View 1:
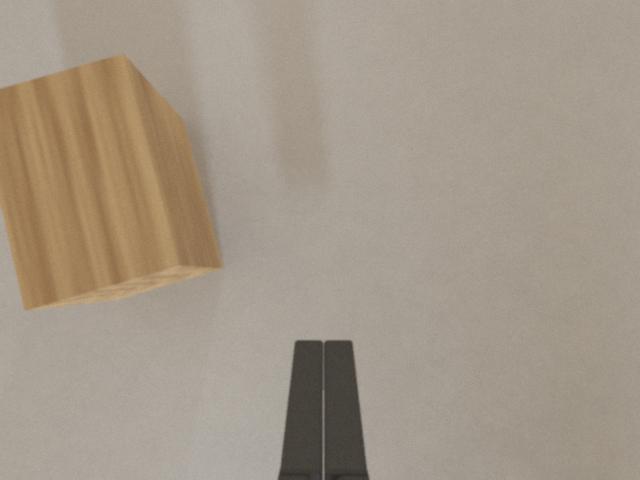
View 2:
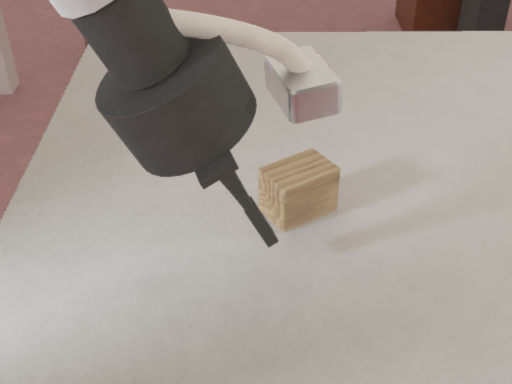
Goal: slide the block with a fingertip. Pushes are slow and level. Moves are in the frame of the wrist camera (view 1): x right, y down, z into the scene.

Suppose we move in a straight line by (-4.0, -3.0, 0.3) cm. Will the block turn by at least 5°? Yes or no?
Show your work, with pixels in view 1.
The push goes from (323, 353) to (176, 240).
In view 1, it goes mostly left.
The center of mass is at (119, 195). Projected to the push's height, it's at (108, 191).
The push's line passes through the center of mass.
Pushing left, through the center of mass, slides it with almost no turn.
Answer: No

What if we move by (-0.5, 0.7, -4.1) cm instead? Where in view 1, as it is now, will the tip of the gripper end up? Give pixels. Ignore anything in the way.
(294, 464)

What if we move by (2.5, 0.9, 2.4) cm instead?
(400, 358)

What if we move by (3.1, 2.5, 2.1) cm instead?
(420, 412)
